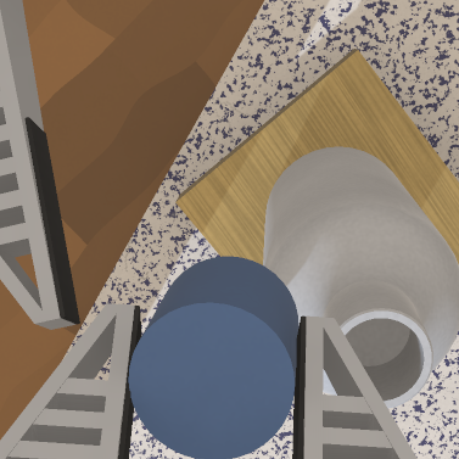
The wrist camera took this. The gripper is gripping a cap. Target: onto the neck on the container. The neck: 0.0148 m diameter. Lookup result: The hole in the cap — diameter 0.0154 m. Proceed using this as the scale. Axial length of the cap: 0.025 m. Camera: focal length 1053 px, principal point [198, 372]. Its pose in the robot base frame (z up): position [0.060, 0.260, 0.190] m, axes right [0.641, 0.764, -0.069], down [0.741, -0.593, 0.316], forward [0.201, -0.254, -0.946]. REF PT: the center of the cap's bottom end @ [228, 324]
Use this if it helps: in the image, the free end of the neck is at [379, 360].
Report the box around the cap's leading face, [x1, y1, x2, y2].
[159, 255, 298, 390]
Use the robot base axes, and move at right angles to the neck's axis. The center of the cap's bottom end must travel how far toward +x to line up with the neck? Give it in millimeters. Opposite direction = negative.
+18
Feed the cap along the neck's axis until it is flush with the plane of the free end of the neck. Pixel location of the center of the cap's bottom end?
[229, 316]
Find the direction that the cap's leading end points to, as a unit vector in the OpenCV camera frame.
[0.11, -0.31, 0.94]
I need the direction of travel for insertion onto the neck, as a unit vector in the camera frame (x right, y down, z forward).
[0.07, -0.32, 0.95]
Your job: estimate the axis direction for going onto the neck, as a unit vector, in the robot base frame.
[0.00, 0.00, -1.00]
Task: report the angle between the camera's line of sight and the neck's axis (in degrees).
19
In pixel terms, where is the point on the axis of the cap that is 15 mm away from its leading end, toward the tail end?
[218, 357]
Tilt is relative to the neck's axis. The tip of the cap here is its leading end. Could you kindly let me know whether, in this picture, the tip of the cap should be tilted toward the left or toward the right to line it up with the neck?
The tip should be tilted toward the left.
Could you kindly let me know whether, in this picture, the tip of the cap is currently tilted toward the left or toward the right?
The tip is tilted toward the right.
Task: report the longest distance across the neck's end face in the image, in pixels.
108
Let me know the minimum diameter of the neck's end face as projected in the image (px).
100
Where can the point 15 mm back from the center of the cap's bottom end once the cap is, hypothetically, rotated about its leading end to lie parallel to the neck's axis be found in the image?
[223, 358]
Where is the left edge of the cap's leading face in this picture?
[160, 330]
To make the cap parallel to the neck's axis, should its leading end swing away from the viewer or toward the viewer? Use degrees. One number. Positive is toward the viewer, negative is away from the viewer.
0
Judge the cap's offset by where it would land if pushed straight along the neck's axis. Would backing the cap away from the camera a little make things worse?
No
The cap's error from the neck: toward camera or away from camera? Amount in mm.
Toward camera, 8 mm.
